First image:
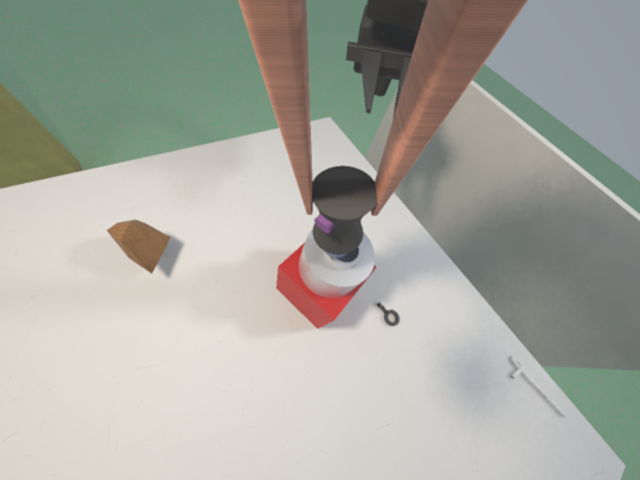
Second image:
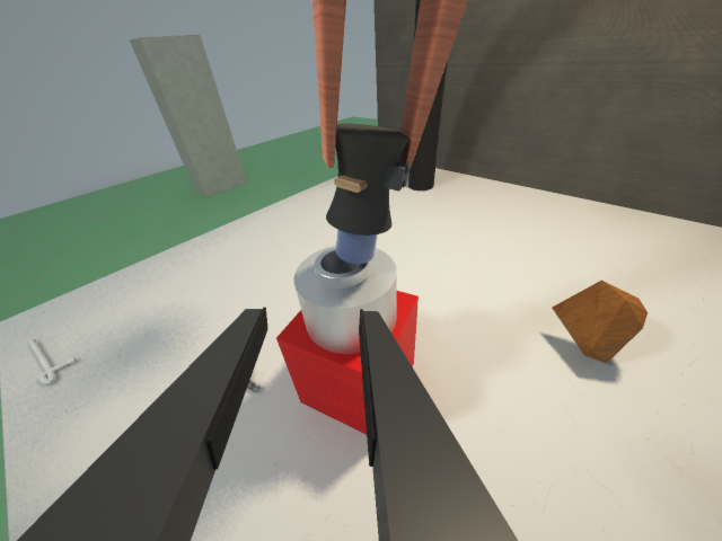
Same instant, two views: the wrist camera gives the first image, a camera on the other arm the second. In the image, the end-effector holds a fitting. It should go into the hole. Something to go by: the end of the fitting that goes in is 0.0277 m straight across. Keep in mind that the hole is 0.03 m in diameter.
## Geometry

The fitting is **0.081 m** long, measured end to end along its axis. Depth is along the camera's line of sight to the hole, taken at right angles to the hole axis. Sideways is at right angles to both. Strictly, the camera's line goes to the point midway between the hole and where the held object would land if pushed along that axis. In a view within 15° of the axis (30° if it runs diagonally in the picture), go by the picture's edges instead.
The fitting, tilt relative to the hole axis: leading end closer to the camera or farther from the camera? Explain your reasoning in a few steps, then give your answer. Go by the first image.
Leading end at (335, 244)
50 mm back along its center line: (340, 216)
If it were straight, that would be at (352, 217)
The difference has a component of 5.5 px closer to the camera
At about 1.03 px/mm, that's 5.5 / 1.03 = 5.3 mm
Its top leans asin(5.3 / 50) = 6° that way, so its leading end points farther from the camera
Answer: Farther
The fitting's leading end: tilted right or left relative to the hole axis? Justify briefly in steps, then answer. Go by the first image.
Leading end at (335, 244)
50 mm back along its center line: (340, 216)
If it were straight, that would be at (352, 217)
The difference has a component of 10.4 px left
At about 1.28 px/mm, that's 10.4 / 1.28 = 8.1 mm
Its top leans asin(8.1 / 50) = 9° that way, so its leading end points right
Answer: Right
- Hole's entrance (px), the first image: (344, 248)
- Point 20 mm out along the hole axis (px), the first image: (351, 239)
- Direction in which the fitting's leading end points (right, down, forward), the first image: [0.00, 0.45, 0.89]
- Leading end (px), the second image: (354, 253)
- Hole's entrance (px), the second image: (341, 260)
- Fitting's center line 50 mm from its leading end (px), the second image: (363, 185)
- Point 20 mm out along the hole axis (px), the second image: (337, 237)
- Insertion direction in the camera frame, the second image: [0.07, 0.79, 0.61]
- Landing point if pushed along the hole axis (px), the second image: (355, 258)
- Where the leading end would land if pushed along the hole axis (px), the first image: (334, 246)
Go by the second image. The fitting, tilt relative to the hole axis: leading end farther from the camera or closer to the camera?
Closer
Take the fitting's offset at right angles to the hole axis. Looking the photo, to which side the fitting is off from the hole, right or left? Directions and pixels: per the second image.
Right
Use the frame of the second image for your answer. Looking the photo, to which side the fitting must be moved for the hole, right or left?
Left
